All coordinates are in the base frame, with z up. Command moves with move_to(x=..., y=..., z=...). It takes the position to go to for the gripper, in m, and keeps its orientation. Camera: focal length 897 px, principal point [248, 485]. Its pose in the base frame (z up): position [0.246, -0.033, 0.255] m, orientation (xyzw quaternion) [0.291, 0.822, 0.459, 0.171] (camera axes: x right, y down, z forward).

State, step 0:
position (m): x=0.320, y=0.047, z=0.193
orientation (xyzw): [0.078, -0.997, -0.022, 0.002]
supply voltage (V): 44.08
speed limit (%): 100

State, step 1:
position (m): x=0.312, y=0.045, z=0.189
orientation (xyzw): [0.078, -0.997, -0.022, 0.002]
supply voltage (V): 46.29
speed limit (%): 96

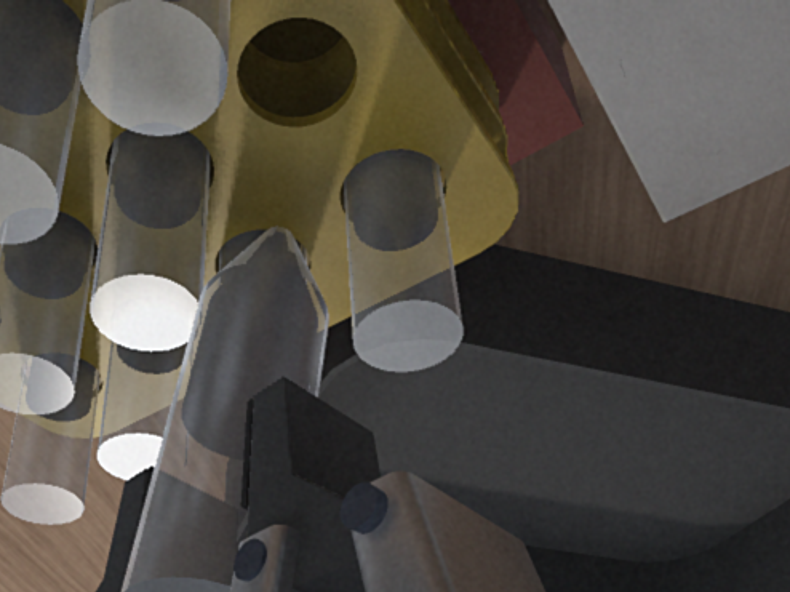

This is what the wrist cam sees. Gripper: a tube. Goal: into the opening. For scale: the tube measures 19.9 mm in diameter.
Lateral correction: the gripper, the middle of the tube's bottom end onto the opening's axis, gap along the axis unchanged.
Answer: move_to(x=0.307, y=0.044, z=0.189)

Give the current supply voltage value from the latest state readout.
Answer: 46.29 V

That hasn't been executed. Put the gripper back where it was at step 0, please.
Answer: move_to(x=0.320, y=0.047, z=0.193)

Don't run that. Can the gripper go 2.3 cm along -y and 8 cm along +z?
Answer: move_to(x=0.312, y=0.022, z=0.269)
